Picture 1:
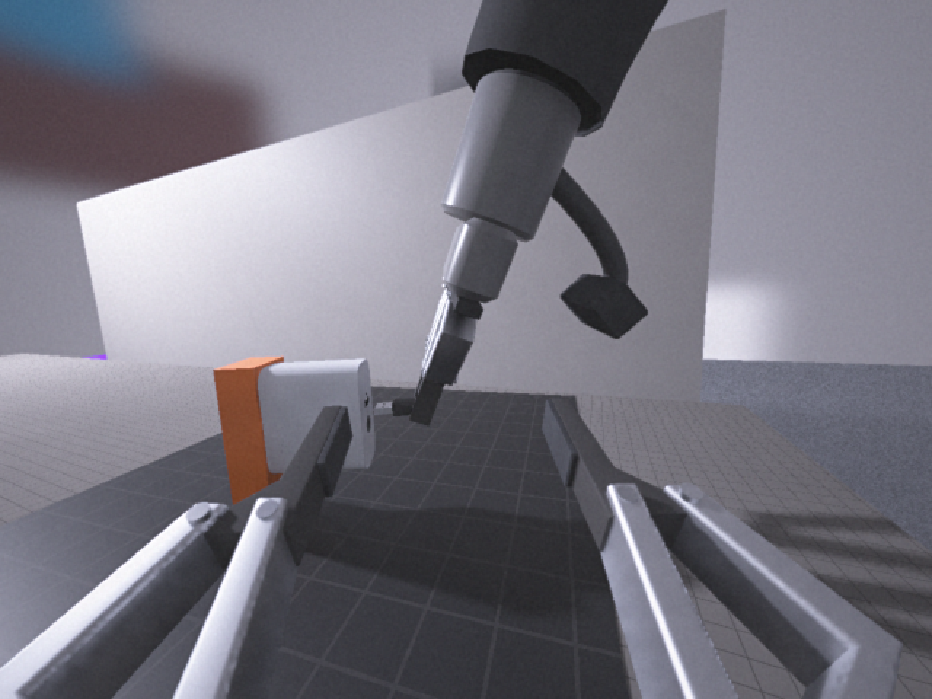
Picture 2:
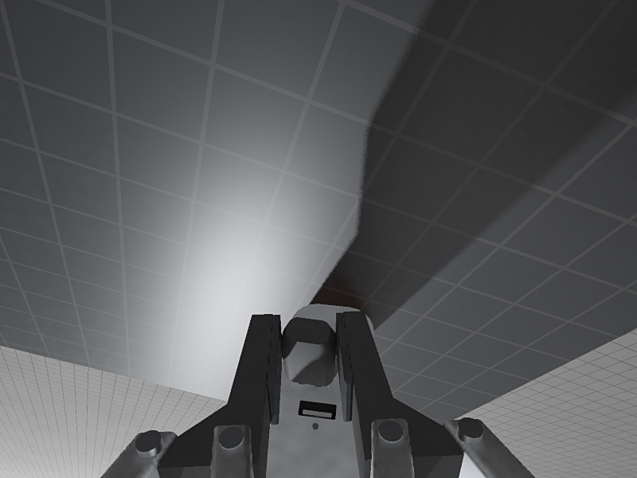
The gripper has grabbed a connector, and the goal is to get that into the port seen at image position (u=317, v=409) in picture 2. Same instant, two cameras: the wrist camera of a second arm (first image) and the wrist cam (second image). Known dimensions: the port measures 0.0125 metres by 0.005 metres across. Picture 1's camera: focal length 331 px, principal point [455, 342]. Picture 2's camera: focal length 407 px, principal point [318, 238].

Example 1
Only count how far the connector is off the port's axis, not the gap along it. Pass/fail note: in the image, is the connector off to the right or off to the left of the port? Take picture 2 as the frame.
Off to the left

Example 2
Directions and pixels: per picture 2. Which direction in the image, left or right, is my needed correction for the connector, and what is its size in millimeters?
Right, 2 mm

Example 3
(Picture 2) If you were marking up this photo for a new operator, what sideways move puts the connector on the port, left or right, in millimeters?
Right, 2 mm

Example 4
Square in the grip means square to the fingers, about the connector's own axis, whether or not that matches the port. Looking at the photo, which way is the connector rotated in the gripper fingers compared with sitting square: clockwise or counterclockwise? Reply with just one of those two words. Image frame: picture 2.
clockwise

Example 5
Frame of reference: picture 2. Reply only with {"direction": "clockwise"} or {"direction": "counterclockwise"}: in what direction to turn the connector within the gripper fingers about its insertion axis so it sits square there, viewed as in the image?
{"direction": "counterclockwise"}

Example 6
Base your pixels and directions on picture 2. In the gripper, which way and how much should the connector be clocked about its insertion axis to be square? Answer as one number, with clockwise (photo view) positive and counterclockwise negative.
-11°

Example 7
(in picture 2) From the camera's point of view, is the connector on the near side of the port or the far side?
The far side.

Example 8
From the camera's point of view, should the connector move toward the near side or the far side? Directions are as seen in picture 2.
Toward the near side.

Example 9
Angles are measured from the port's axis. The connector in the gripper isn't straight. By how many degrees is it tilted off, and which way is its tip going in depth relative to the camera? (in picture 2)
3°, tip away from the camera

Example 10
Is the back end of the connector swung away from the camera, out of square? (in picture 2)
No

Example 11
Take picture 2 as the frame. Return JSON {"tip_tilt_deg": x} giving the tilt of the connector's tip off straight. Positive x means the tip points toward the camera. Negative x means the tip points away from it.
{"tip_tilt_deg": -3}
